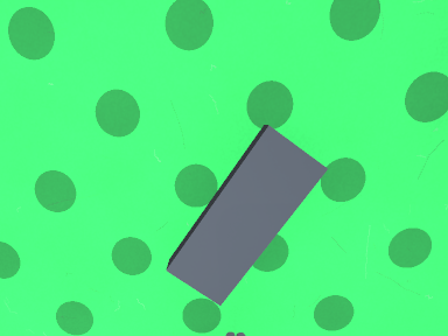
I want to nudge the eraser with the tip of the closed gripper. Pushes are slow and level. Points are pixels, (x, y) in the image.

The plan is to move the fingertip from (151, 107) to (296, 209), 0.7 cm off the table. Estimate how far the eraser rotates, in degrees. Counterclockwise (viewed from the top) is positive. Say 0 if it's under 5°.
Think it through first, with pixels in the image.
In the image, it goes mostly right.
The center of mass is at (241, 217).
The push's line passes above the center of mass.
Pushing right, above the center of mass, turns it clockwise.
Answer: -49
